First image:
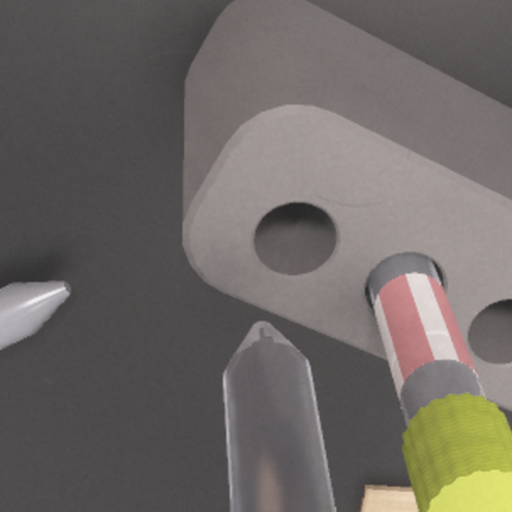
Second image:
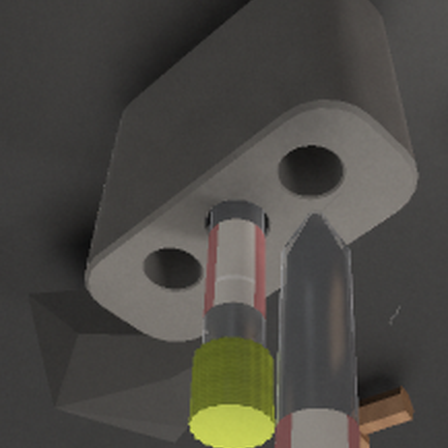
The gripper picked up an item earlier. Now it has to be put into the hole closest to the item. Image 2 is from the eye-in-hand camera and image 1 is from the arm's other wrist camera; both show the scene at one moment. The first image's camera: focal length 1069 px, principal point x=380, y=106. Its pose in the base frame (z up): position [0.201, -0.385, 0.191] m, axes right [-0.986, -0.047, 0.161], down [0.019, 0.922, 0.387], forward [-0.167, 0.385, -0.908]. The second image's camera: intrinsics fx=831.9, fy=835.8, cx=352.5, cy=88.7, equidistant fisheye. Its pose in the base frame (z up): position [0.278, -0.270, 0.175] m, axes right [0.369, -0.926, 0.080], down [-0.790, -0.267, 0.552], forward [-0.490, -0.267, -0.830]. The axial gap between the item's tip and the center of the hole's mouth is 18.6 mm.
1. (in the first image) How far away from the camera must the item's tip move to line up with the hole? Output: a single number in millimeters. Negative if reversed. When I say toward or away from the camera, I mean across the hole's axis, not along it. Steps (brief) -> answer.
The first image: tip at x=261, y=329, hole at x=295, y=240
The second image: tip at x=315, y=215, hole at x=310, y=173
Let g be the gap along the axis, d the offset away from the first image's camera, and s the offset to the right in the first image
s ≈ -6.2 mm
In the first image it looks 10.3 mm out along the axis: 0.51 g + 0.86 d + 0.03 s = 10.3
In the second image it looks 6.9 mm out along the axis: 0.63 g - 0.2 d + 0.75 s = 6.9
Solving: g = 18.7 mm, d = 1.1 mm
Answer: -1.1
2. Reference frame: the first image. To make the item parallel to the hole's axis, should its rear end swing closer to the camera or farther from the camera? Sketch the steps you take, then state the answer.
Tip at x=261, y=329
20 mm back along its center line: x=274, y=439
If it were straight, that would be at x=272, y=433
The difference has a component of 6.2 px farther from the camera
At about 7.16 px/mm, that's 6.2 / 7.16 = 0.9 mm
Its rear end leans asin(0.9 / 20) = 3° that way, so its tip points closer to the camera
Answer: Closer
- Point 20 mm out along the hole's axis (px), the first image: x=309, y=319
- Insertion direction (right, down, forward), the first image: [-0.16, -0.39, 0.91]
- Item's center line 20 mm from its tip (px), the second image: x=316, y=308
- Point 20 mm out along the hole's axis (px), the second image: x=315, y=249
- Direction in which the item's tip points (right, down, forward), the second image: [-0.04, -0.55, 0.83]
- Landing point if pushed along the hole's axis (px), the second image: x=311, y=145
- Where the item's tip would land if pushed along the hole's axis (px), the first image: x=254, y=255
